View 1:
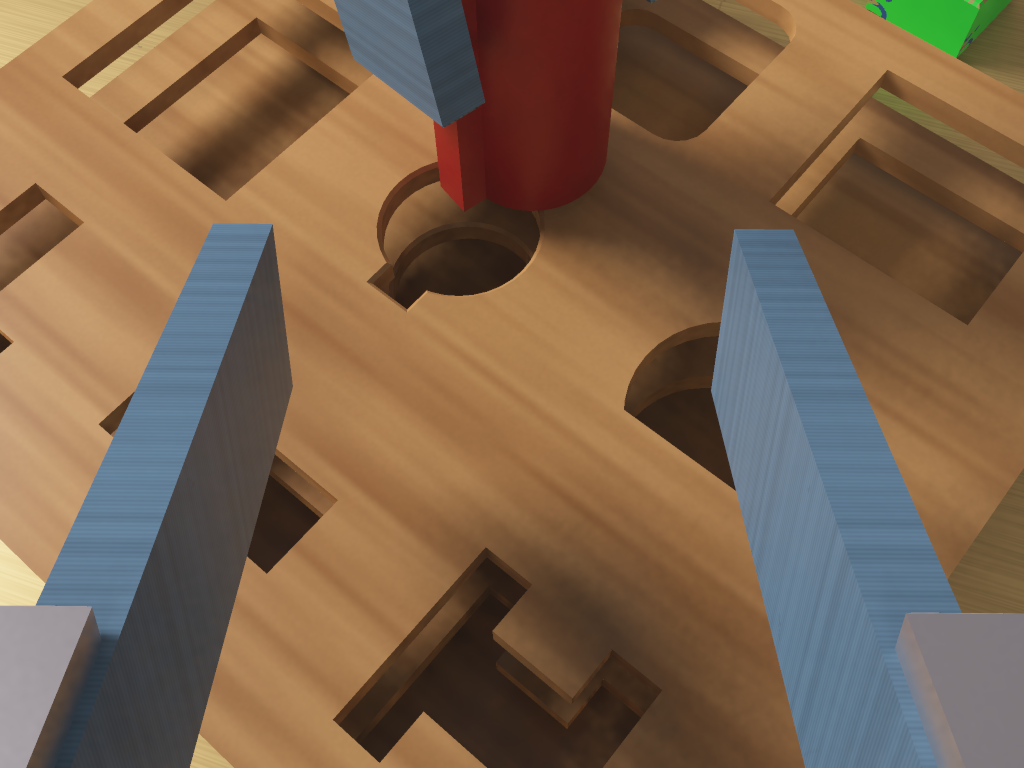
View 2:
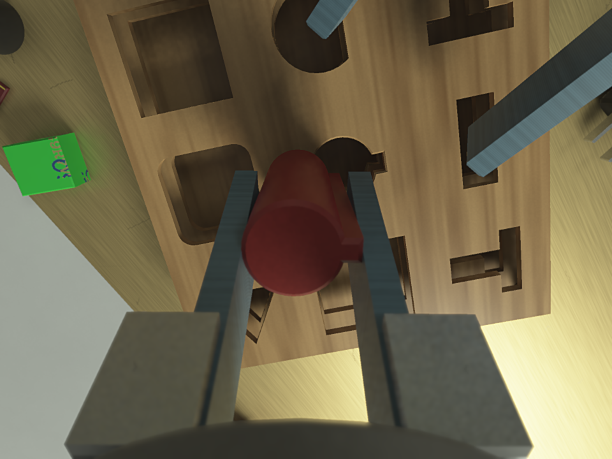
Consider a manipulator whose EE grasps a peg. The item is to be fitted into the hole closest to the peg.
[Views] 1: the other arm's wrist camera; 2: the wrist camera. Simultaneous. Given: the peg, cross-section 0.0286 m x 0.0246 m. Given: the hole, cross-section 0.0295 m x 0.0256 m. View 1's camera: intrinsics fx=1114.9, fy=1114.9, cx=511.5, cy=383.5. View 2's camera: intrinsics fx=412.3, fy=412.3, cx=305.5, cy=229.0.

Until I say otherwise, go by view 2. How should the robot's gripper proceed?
Roll the peg 12° counterclockwise, as seen from its rear end. Shift the peg 17.8 mm right and 3.9 mm up in the image. Then push it straight in.
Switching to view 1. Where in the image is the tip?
(532, 154)
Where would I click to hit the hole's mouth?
(460, 225)
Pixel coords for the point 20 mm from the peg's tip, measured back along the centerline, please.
(532, 68)
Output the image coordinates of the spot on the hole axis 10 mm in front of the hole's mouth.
(457, 187)
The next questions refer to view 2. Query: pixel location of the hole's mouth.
(342, 170)
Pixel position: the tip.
(297, 180)
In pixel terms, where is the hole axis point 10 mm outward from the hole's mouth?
(345, 175)
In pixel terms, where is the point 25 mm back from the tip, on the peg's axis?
(296, 196)
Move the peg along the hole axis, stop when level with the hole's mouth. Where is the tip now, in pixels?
(297, 179)
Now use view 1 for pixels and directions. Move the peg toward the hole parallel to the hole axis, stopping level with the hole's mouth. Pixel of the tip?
(532, 154)
